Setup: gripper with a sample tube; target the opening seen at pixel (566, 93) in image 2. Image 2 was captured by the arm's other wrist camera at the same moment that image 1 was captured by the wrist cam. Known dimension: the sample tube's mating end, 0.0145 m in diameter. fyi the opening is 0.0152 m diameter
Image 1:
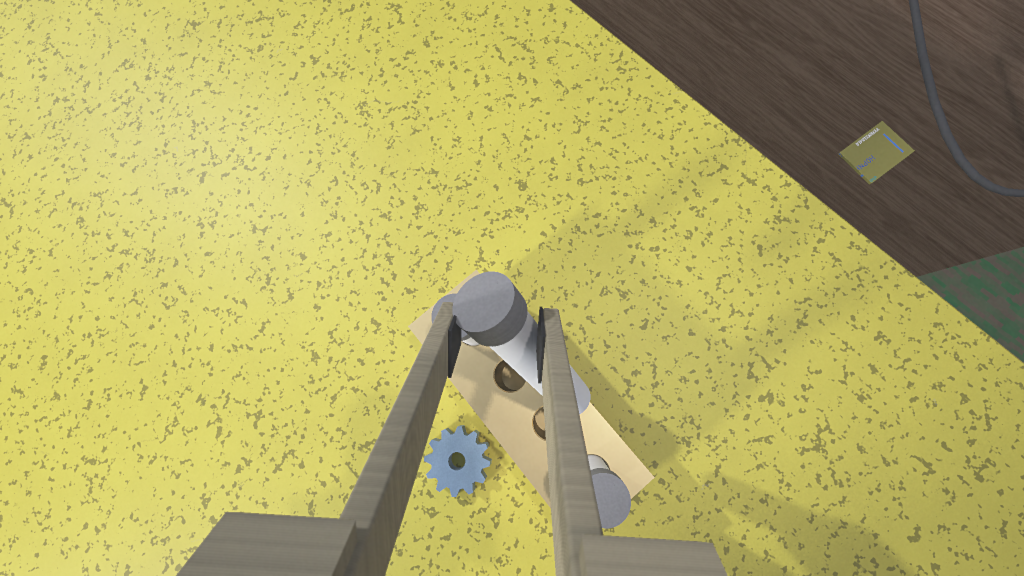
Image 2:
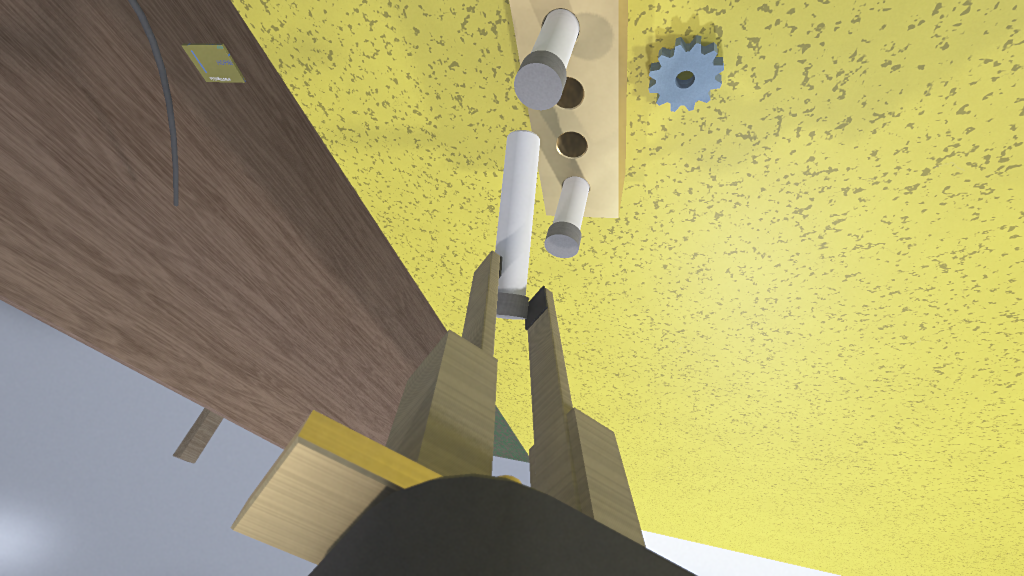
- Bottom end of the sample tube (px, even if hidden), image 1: [572, 398]
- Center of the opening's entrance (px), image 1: [550, 422]
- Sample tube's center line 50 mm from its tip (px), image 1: [524, 346]
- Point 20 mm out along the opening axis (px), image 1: [550, 427]
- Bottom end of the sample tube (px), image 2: [523, 137]
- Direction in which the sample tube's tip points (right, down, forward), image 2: [0.10, -0.98, 0.15]
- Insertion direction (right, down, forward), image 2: [0.24, -0.79, 0.56]
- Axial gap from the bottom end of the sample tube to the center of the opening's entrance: 28.0 mm
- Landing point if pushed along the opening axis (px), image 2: [537, 101]
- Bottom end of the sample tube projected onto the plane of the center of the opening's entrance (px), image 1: [569, 396]
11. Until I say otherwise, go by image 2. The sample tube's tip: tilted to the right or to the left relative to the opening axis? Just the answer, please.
Left
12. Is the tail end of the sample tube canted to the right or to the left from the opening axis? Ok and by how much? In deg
Right, 13 degrees
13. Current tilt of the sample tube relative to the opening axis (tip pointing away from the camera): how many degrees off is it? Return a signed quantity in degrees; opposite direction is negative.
-25
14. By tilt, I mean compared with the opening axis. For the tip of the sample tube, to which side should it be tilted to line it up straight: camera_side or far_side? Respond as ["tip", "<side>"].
["tip", "far_side"]
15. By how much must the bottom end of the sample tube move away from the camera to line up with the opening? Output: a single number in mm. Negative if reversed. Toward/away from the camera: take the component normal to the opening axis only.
-8.9
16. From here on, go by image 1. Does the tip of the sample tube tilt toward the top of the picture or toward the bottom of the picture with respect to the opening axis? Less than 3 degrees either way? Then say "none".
Down
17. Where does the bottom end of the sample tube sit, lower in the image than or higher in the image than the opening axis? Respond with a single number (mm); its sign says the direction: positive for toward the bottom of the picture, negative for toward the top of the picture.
-11.6
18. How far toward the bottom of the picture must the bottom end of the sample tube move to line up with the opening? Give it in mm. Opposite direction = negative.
11.6
